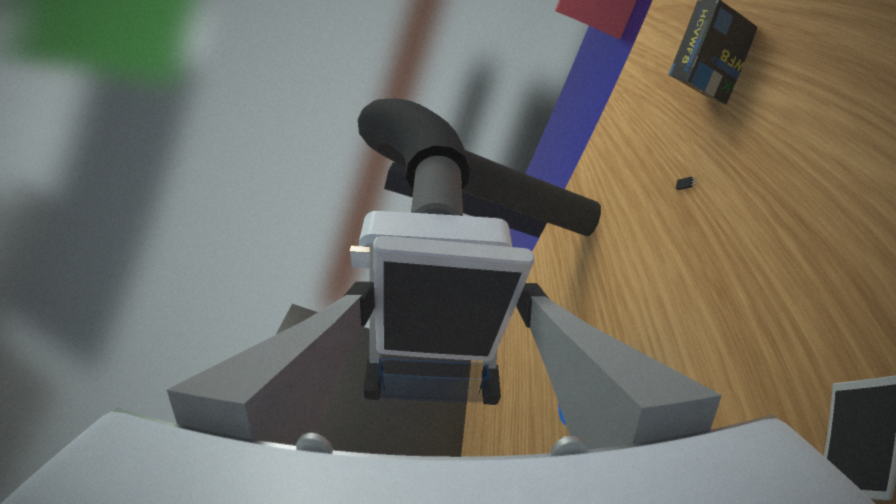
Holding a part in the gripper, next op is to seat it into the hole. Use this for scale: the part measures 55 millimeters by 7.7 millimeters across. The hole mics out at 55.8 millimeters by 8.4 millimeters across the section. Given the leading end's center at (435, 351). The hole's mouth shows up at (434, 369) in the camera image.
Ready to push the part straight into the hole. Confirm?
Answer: No. Tilt the part's rear end 2 degrees left, pivoting on its leading end. Shift the part 4.8 mm farther from the camera. Then guide it straight in.
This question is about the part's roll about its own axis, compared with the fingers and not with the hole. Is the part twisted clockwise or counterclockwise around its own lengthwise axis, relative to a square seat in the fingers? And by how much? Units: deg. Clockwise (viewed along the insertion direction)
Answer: 0 degrees
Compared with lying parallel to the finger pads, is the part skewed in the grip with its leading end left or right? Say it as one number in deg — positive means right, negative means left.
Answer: -7
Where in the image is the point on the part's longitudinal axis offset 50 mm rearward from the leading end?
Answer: (448, 284)
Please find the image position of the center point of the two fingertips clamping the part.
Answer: (446, 295)
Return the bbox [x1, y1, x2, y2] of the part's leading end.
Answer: [379, 342, 491, 360]
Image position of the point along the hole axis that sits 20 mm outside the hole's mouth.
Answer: (436, 349)
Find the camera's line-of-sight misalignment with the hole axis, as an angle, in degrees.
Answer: 29 degrees
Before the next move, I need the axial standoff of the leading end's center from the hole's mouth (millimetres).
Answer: 26.1 mm
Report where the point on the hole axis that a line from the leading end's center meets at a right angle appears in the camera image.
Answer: (437, 343)
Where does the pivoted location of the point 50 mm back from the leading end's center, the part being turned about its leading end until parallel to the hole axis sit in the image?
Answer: (443, 281)
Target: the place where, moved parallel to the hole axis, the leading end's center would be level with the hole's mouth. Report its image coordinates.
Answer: (432, 377)
